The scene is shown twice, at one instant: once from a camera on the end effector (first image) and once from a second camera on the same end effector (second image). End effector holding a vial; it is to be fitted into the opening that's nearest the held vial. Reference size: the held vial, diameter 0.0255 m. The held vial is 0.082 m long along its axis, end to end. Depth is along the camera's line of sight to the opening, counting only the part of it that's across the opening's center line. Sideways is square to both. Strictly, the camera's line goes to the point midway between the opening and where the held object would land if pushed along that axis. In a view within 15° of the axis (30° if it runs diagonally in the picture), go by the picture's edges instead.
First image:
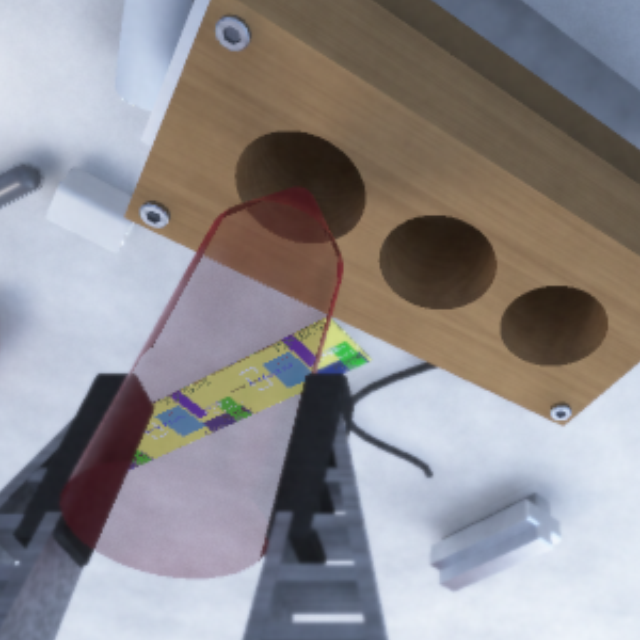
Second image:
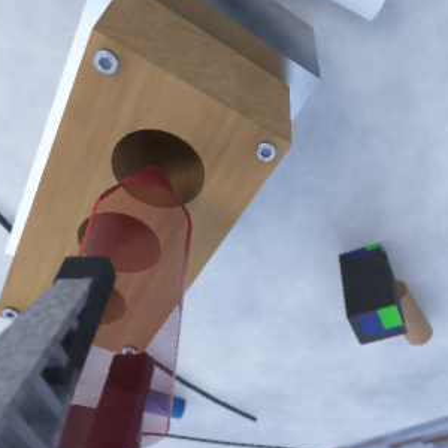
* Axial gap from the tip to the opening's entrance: 1.9 mm
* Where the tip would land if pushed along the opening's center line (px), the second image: [155, 170]
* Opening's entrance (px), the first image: [301, 190]
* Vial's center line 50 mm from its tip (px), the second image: [127, 296]
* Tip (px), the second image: [153, 174]
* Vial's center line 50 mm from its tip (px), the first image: [237, 355]
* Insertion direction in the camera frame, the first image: [0.00, -0.70, 0.72]
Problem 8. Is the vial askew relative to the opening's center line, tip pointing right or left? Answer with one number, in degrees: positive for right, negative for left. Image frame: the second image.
-2
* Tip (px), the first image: [300, 199]
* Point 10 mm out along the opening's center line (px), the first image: [291, 216]
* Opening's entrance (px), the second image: [158, 171]
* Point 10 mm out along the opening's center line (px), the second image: [153, 190]
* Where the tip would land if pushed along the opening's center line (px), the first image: [301, 195]
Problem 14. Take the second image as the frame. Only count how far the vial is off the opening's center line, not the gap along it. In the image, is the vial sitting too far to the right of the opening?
No
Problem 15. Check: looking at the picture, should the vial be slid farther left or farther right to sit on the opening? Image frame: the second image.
Farther right
